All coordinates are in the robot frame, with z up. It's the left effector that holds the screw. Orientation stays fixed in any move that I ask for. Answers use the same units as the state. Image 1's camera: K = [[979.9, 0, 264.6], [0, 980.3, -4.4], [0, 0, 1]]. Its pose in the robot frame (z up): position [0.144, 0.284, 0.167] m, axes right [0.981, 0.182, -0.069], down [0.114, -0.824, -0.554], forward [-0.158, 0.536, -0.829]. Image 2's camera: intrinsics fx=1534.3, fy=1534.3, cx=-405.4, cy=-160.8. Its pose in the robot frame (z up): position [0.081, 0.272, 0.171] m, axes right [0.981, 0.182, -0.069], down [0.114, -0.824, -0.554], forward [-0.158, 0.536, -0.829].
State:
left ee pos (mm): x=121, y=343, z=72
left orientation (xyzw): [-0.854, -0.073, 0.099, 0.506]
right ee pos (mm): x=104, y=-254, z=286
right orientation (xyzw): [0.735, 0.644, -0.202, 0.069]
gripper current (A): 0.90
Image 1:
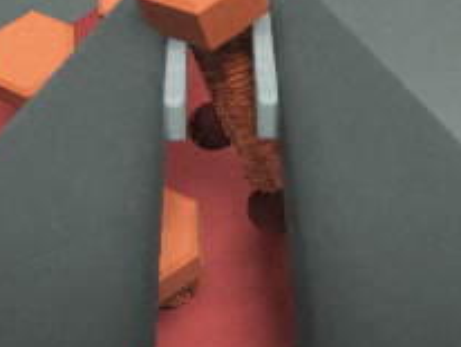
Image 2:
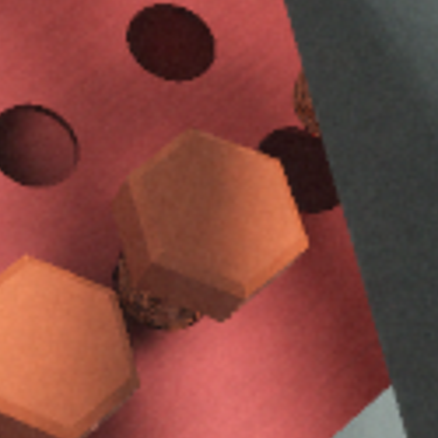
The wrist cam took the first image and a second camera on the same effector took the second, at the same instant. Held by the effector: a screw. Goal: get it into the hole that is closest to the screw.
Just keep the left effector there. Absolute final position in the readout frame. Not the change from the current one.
x=121, y=343, z=72
